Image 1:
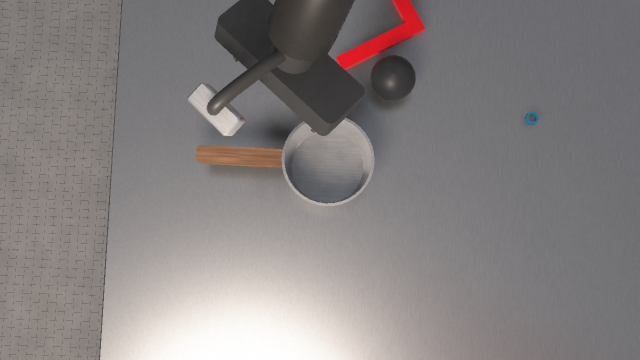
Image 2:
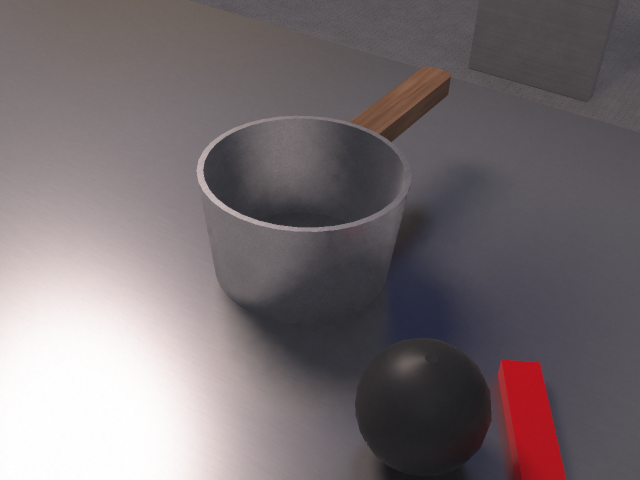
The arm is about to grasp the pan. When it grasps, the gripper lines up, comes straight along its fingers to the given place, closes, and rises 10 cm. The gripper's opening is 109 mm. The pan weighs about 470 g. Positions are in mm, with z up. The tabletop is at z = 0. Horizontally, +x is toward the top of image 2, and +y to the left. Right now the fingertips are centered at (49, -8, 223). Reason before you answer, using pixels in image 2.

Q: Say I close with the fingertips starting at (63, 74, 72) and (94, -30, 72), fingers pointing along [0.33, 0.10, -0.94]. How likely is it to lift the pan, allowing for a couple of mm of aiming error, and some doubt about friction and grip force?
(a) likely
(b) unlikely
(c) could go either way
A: Open fingertips: (286, 126) and (457, 107)
Their height above the table: 72 mm
Way in: clear.
Between the pads: nothing. They close 2 mm short of it.
Answer: b
